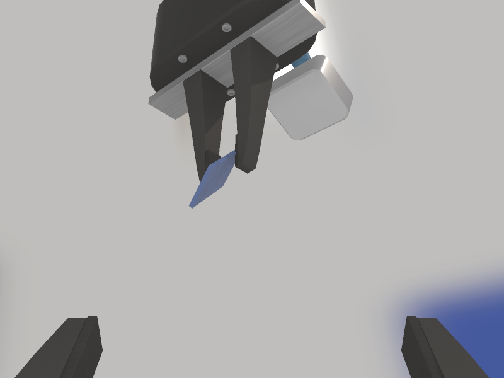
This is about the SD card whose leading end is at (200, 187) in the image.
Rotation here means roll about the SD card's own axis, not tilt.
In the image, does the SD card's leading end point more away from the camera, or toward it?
Toward

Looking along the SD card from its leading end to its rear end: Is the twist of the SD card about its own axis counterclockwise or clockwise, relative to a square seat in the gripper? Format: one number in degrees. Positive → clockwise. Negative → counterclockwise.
-31.1
